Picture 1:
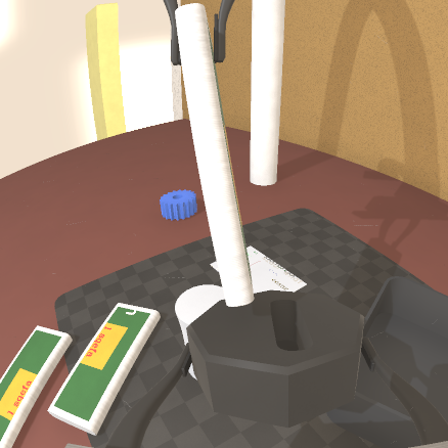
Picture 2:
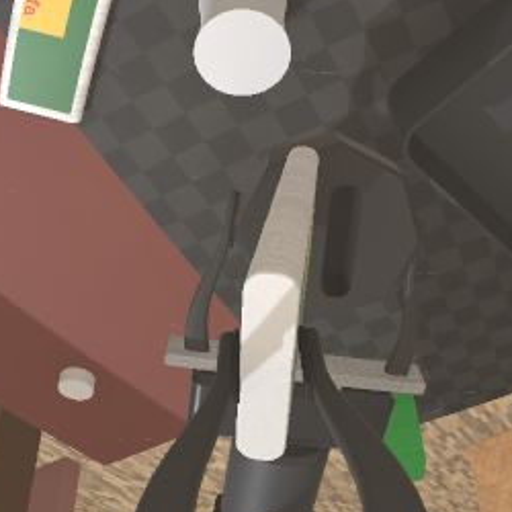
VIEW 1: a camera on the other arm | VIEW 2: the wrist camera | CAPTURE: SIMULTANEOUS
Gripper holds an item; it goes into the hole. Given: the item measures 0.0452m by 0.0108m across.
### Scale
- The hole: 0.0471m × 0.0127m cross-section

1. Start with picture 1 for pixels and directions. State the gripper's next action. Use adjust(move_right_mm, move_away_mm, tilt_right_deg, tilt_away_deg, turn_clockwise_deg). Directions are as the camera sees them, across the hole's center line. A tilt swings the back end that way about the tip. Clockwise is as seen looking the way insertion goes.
adjust(19.4, -16.0, 7, 1, 1)
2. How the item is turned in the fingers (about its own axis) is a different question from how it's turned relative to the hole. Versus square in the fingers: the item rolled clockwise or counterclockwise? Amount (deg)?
clockwise, 6.1°
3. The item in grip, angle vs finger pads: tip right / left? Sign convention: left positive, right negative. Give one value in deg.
-7.3
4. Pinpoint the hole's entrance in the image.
[288, 320]
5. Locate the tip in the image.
[240, 286]
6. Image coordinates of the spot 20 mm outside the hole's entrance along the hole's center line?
[287, 272]
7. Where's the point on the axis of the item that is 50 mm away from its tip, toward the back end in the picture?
[218, 170]
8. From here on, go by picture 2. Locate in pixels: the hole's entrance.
[341, 243]
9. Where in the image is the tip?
[299, 206]
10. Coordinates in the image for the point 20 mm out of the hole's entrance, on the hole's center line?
[348, 262]
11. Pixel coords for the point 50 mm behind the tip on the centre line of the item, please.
[289, 257]
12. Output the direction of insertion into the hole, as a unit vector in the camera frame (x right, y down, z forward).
[-0.02, -0.39, 0.92]
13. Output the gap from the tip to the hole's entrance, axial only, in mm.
9.9 mm
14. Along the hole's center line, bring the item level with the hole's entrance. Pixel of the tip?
[297, 198]
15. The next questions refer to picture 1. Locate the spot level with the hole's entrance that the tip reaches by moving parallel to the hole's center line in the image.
[241, 307]
